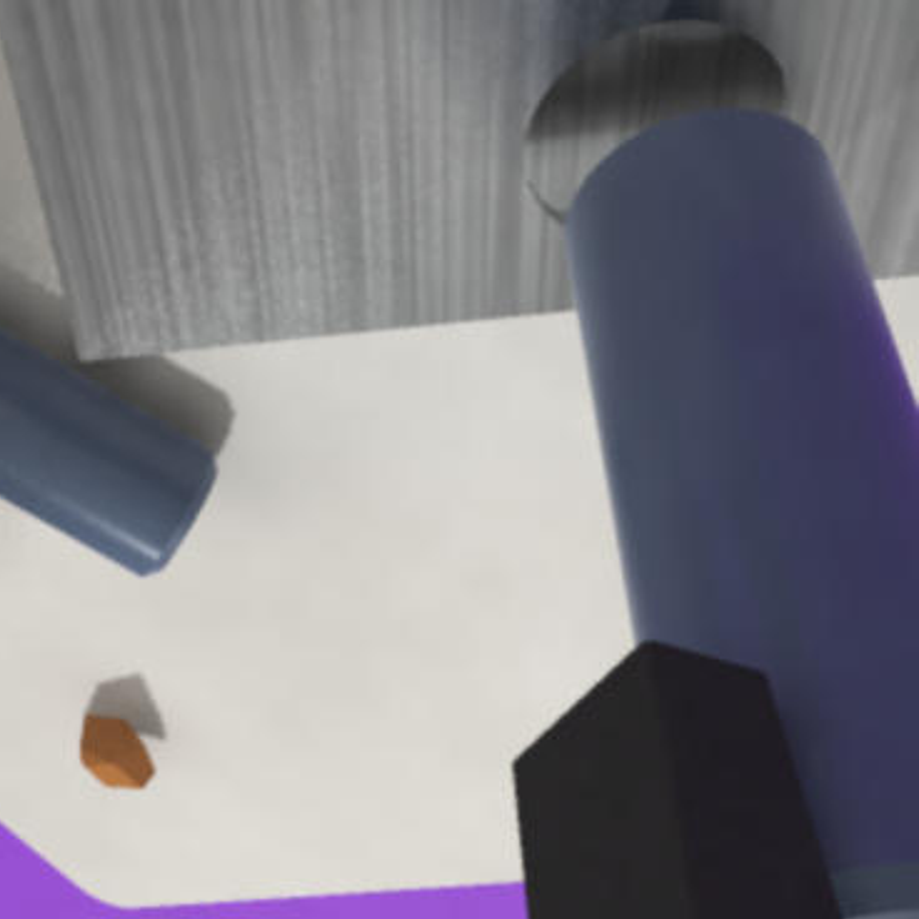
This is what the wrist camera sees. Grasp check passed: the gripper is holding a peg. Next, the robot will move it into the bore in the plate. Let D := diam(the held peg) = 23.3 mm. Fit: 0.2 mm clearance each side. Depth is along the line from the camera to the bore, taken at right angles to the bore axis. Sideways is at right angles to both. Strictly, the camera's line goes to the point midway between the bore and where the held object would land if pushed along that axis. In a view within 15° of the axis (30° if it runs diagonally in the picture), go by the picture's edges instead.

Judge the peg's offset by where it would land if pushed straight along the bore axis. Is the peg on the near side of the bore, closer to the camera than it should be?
No

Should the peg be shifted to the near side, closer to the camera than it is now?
Yes

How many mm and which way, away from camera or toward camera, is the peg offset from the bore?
4 mm away from the camera.

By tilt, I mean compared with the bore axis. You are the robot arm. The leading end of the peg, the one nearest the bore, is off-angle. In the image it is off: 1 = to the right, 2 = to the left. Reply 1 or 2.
1

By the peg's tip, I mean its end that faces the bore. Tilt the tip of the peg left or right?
Left

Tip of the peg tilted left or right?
Right

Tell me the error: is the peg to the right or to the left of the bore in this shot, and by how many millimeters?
To the right, 1 millimeter

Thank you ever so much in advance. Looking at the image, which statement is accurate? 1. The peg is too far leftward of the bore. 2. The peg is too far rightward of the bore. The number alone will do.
2
